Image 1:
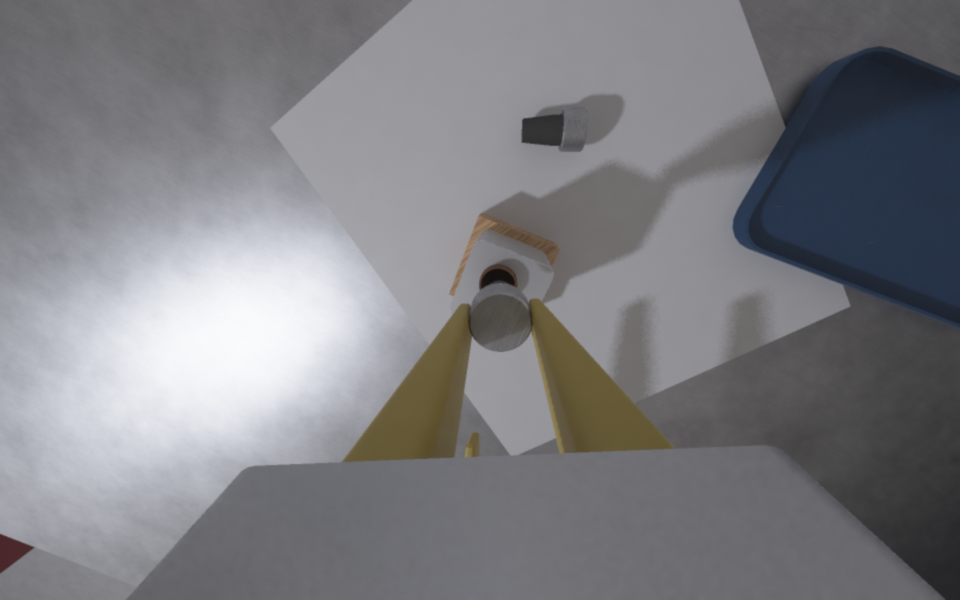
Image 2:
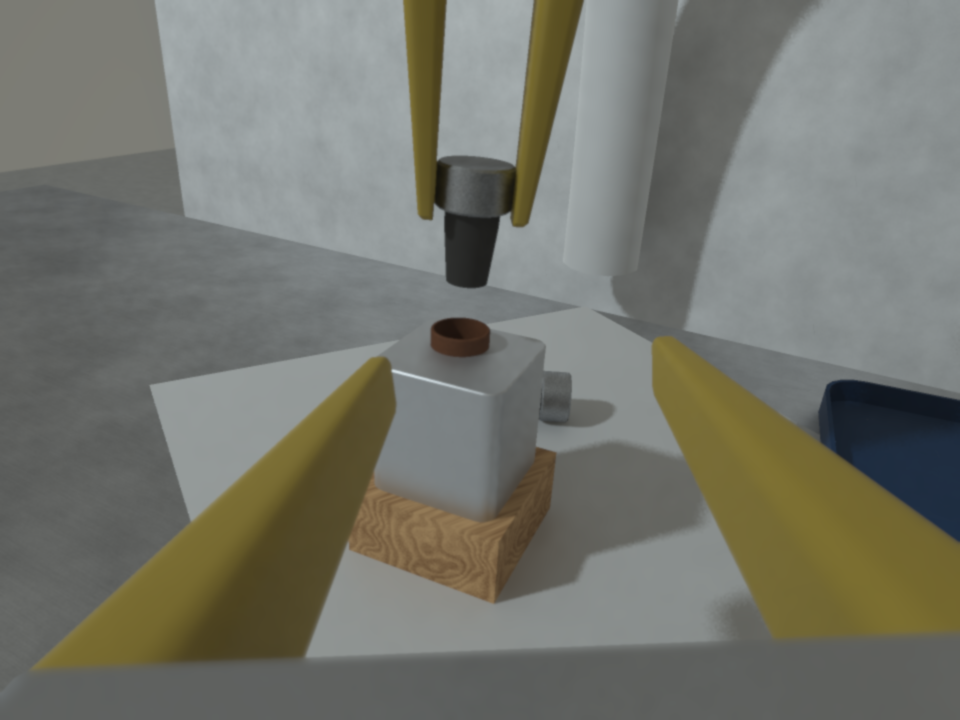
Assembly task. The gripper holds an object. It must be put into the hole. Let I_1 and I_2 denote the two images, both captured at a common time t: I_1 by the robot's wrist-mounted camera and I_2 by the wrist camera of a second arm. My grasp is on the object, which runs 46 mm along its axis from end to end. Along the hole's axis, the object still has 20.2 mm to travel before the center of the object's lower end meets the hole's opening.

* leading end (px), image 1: (499,294)
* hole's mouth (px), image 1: (497,285)
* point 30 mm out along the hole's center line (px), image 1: (495,300)
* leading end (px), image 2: (466,281)
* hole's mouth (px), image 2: (460,328)
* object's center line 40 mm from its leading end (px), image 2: (475,178)
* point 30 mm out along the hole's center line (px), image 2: (463,257)
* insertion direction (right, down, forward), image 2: [-0.05, 0.90, 0.44]
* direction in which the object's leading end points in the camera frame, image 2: [-0.09, 0.90, 0.43]
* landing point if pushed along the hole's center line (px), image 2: (464,328)
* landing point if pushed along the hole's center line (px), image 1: (500,285)

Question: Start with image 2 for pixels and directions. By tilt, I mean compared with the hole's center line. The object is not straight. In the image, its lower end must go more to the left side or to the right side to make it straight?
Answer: right

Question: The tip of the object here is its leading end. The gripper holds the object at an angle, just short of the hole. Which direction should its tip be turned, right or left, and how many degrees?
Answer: Right, 2 degrees
